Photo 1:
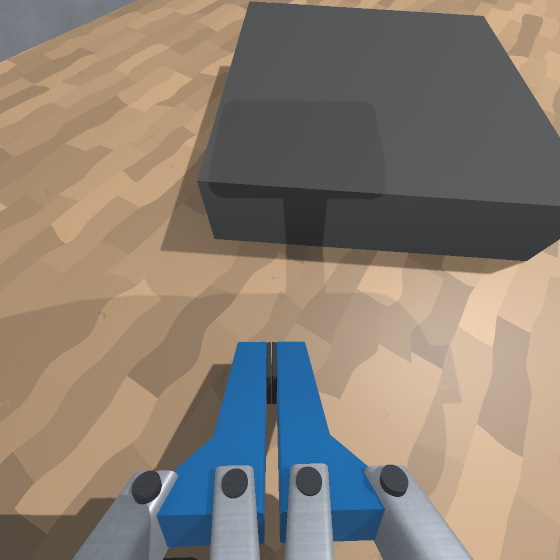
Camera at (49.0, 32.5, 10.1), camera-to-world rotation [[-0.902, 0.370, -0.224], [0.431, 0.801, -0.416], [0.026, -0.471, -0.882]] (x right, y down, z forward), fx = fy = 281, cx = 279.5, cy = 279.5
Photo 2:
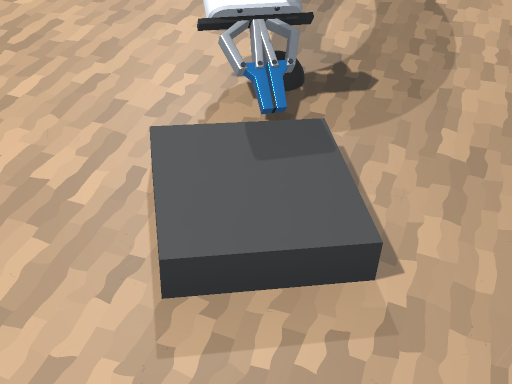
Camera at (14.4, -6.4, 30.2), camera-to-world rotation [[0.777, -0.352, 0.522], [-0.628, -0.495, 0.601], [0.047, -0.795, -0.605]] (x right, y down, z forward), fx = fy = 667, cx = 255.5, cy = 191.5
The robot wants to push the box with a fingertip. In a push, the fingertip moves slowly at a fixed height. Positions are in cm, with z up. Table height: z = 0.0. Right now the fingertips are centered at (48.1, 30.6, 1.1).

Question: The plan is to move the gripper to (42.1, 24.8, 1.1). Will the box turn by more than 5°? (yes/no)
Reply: no

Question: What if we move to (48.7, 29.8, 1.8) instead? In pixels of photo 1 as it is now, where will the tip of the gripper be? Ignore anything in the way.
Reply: (242, 334)
